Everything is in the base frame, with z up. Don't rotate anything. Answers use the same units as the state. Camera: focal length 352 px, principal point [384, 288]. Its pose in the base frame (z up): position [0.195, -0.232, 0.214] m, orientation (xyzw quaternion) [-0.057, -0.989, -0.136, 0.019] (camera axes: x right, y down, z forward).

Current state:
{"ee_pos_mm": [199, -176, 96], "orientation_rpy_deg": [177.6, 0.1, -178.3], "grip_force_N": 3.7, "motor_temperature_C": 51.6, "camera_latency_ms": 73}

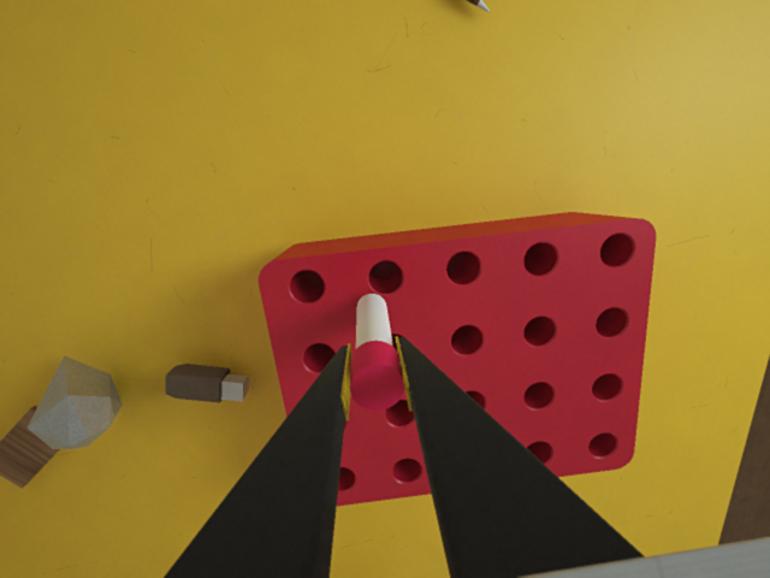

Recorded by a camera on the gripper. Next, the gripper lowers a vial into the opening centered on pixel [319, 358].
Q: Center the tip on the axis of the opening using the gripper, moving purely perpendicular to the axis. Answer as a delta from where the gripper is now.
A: [29, 24, 0]

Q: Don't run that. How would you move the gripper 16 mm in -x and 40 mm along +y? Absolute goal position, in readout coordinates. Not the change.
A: [183, -136, 96]
